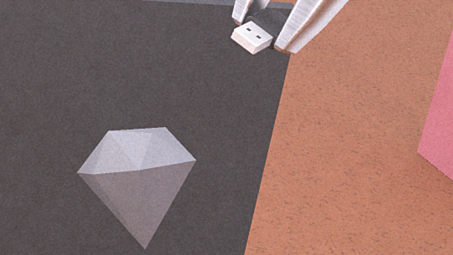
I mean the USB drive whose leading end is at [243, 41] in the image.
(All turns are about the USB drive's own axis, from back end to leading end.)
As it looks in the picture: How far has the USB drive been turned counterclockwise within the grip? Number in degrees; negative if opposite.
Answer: -8
